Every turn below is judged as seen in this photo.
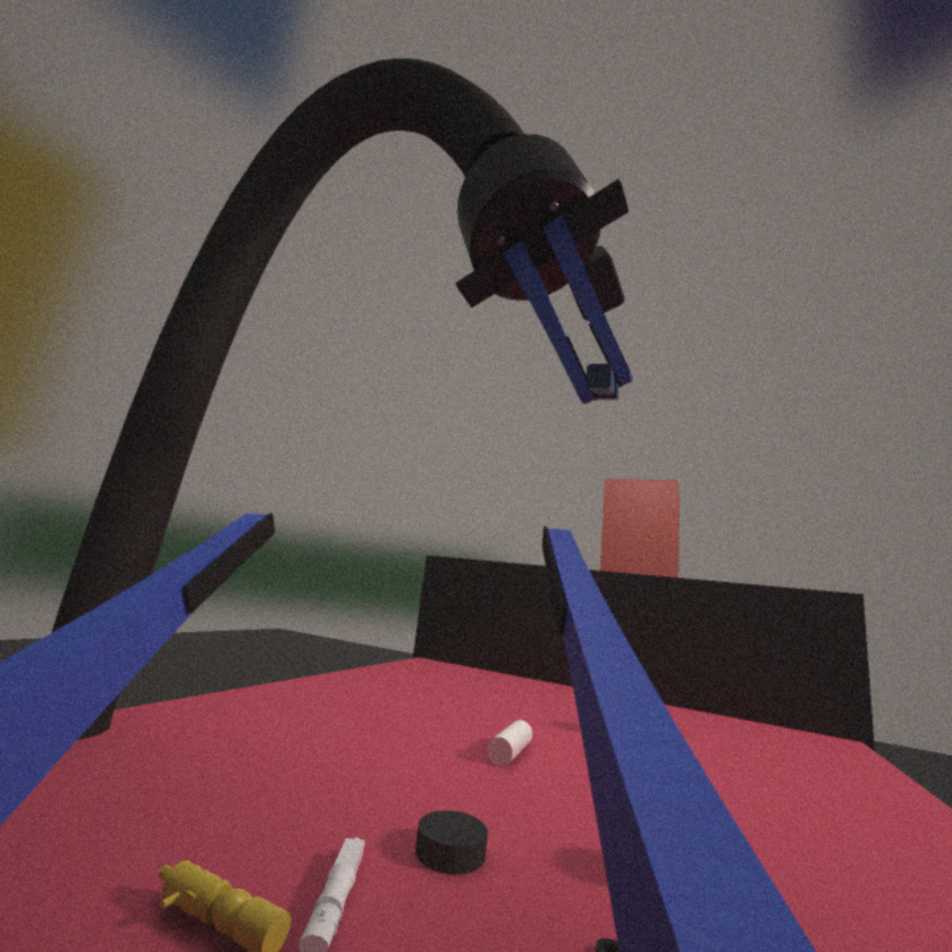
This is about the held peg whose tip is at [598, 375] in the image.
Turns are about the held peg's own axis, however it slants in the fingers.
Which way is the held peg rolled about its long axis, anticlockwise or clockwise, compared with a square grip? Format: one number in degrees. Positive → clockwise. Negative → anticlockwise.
27
